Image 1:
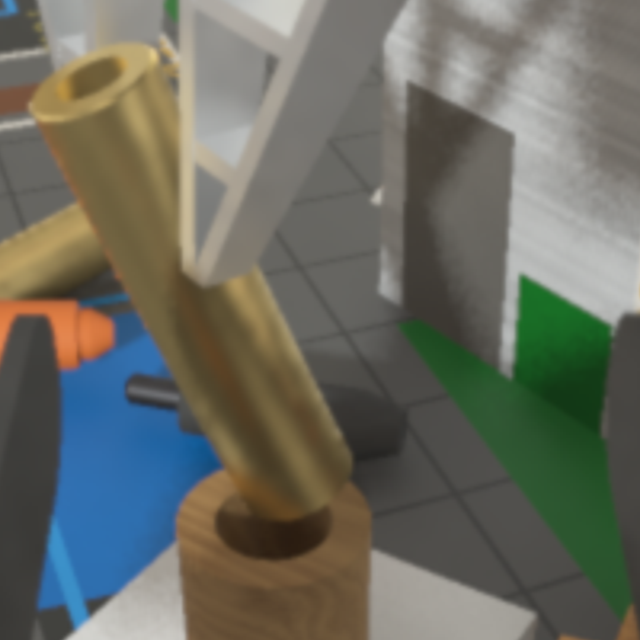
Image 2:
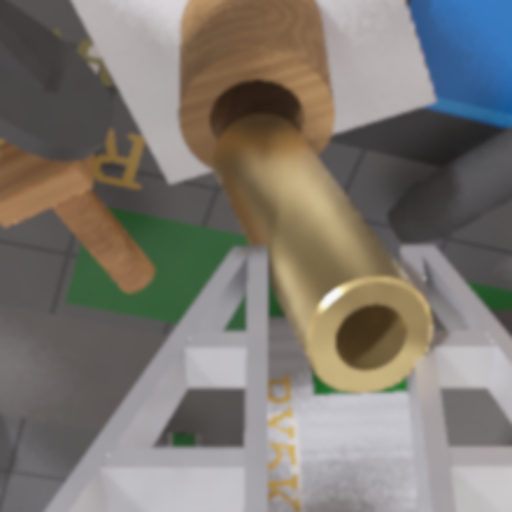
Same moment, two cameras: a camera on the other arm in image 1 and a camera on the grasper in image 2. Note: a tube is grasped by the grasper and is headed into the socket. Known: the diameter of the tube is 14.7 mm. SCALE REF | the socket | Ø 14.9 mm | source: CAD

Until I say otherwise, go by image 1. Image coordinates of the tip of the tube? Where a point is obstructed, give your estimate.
(296, 477)
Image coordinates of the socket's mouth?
(273, 520)
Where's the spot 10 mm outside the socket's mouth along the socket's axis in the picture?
(271, 460)
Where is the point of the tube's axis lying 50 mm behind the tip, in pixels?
(130, 157)
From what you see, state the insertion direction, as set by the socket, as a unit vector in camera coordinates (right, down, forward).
[0.00, 0.93, 0.37]
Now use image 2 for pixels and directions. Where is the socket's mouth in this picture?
(257, 119)
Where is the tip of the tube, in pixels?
(259, 159)
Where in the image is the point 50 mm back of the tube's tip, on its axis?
(346, 298)
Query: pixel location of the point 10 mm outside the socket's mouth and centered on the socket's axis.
(259, 158)
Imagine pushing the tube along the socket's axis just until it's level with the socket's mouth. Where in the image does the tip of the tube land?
(258, 139)
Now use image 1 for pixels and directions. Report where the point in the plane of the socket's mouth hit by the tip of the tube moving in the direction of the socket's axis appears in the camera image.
(297, 507)
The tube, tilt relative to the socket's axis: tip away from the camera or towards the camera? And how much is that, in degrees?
away, 2 degrees
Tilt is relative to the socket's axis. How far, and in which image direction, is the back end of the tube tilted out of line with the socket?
20° to the left
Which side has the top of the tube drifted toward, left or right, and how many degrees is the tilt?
Left, 20°
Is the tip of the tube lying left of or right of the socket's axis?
right
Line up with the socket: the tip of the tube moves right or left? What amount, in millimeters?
left, 3 mm
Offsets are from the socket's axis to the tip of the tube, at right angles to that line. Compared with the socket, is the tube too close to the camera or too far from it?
Too far
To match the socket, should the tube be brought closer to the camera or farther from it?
Closer
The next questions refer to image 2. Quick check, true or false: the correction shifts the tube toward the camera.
True
